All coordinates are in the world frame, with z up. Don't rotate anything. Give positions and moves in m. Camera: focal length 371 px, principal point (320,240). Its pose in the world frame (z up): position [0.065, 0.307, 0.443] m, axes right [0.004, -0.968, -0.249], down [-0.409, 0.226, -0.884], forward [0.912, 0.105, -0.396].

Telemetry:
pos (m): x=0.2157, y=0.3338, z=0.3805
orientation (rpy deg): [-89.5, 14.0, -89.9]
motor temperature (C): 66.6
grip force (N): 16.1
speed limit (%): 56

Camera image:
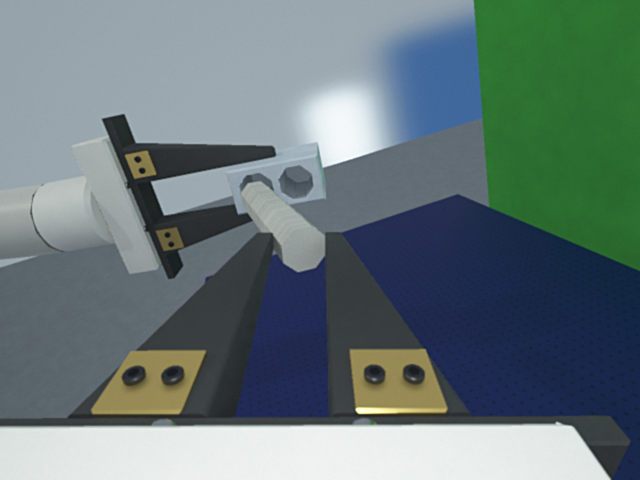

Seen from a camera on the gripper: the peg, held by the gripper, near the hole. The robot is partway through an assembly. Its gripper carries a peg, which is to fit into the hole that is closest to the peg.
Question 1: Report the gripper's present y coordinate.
0.3338 m
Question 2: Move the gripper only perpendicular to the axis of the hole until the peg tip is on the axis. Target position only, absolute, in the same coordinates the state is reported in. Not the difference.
x=0.2157, y=0.3359, z=0.3806
